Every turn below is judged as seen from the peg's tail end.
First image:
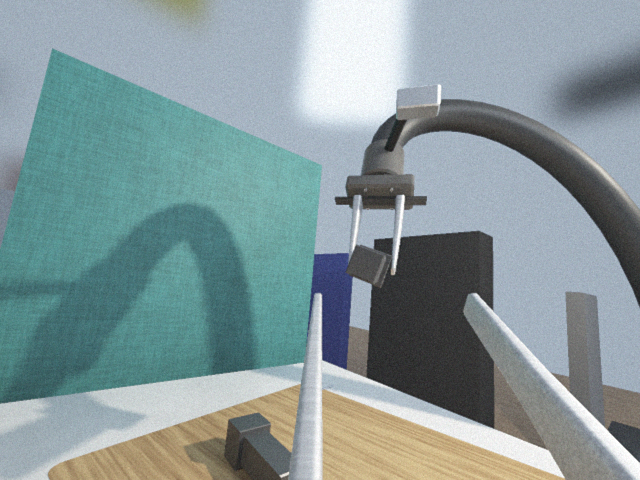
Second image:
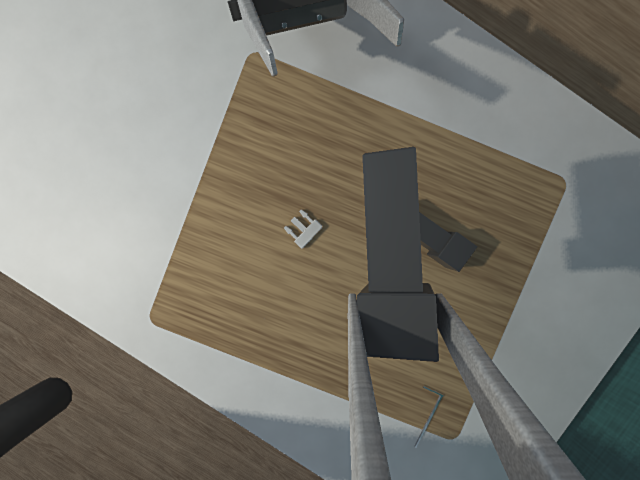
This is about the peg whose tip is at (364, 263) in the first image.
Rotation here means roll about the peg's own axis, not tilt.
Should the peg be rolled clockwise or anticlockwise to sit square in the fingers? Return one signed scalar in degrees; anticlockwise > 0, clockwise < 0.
-17
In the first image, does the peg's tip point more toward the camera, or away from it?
Toward
